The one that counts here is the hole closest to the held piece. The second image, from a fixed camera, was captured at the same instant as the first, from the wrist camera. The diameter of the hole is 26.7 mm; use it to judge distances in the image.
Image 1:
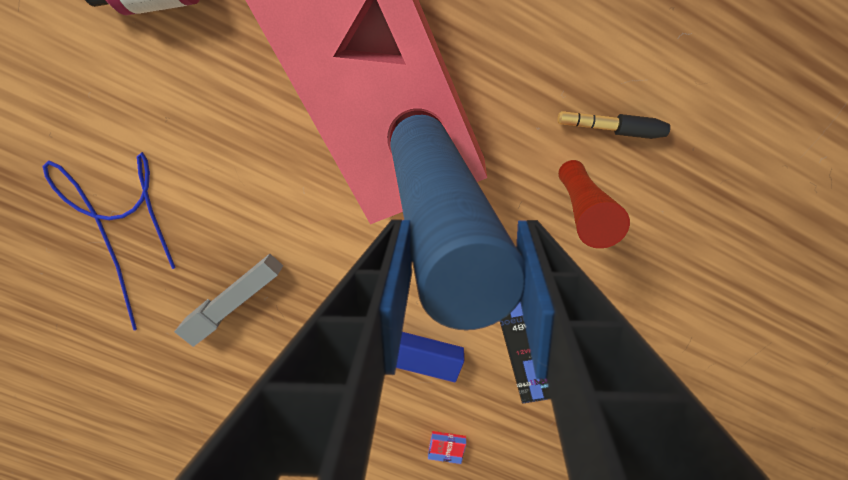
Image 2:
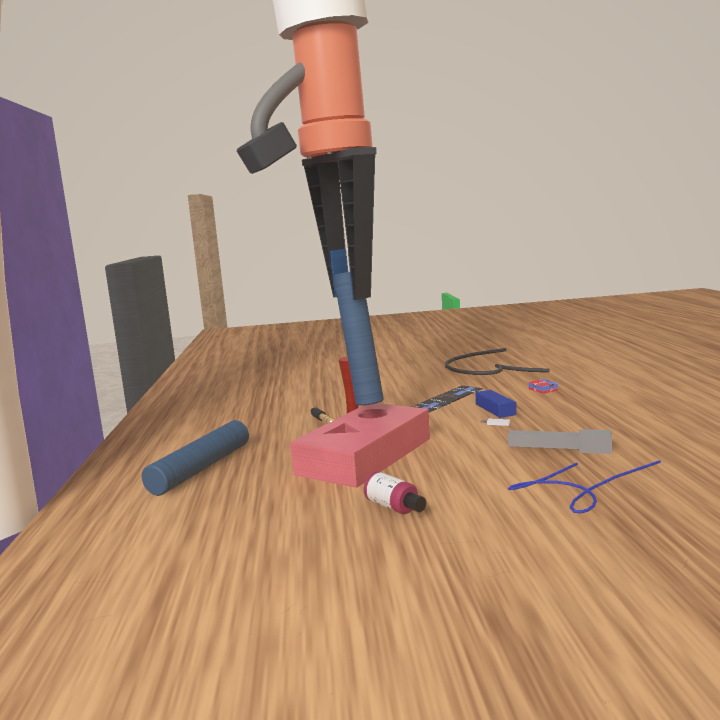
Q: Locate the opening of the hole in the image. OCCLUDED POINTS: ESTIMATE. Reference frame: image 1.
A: (418, 139)
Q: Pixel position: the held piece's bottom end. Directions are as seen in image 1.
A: (419, 143)
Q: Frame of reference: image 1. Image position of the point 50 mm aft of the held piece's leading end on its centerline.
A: (434, 182)
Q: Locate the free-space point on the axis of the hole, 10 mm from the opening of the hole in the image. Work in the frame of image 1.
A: (416, 145)
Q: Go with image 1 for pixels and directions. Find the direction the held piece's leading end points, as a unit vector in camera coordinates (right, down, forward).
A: [-0.11, -0.45, 0.88]
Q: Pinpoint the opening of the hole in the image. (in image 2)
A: (372, 413)
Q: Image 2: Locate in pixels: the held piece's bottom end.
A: (370, 402)
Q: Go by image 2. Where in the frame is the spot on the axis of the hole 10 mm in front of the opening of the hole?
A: (372, 403)
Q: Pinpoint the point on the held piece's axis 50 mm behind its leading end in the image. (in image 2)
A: (360, 349)
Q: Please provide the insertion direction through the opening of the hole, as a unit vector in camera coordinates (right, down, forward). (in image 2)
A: [0.07, 0.97, 0.21]
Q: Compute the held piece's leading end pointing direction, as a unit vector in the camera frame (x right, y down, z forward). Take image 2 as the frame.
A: [0.17, 0.98, 0.07]
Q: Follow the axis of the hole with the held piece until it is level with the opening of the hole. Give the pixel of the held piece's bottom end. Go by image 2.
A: (370, 413)
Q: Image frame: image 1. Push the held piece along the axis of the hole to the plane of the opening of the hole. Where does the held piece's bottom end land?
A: (421, 136)
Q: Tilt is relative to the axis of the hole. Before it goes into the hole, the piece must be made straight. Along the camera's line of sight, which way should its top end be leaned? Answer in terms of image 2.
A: Toward the camera
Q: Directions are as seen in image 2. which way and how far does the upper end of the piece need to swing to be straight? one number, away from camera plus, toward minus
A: -8.3°
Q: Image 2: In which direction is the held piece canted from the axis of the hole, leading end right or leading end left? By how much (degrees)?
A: right, 5.8°
